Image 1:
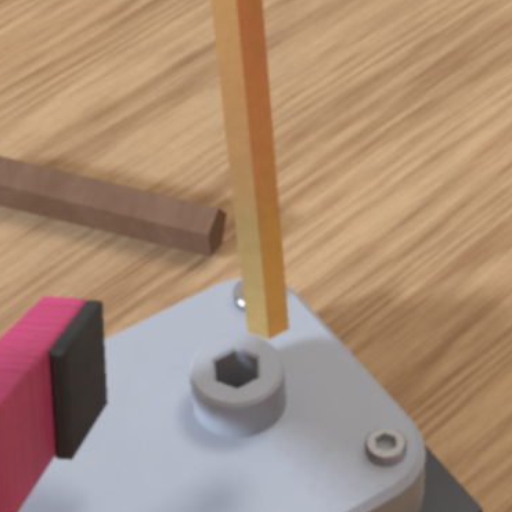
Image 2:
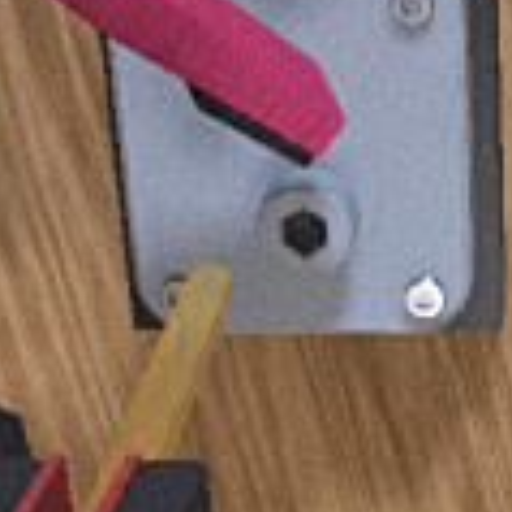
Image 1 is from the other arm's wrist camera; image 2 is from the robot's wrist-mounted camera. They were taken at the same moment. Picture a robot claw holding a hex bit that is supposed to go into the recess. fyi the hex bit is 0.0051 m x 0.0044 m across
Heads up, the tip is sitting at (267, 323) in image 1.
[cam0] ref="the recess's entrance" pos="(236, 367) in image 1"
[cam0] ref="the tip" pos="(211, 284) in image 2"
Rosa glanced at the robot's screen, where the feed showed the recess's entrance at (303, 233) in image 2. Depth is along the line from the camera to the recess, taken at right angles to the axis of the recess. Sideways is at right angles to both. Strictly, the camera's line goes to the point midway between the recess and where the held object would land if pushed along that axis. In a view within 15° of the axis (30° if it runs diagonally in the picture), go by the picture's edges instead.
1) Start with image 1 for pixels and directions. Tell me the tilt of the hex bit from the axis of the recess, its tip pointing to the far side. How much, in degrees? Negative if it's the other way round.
-1
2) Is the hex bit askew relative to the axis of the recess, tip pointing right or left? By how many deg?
Right, 1°
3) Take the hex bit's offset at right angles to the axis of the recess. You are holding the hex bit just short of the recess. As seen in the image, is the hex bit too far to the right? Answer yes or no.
Yes
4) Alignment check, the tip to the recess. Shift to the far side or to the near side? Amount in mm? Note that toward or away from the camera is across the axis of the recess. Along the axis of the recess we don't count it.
Far side, 7 mm
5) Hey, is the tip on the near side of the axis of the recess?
Yes
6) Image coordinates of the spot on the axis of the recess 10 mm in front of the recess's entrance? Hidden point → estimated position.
(230, 310)
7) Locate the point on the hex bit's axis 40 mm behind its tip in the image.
(238, 19)
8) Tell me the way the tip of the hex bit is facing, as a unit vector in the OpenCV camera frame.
[0.00, 0.64, 0.77]
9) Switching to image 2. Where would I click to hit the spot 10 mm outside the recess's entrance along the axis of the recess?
(290, 265)
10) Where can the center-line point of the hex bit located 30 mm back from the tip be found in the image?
(161, 405)
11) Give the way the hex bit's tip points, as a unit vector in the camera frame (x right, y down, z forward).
[-0.07, -0.44, 0.90]
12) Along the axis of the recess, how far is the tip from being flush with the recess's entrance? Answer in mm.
15 mm
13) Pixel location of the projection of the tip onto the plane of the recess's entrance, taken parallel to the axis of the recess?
(235, 235)
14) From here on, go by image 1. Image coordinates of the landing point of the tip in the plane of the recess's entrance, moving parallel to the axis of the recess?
(274, 409)
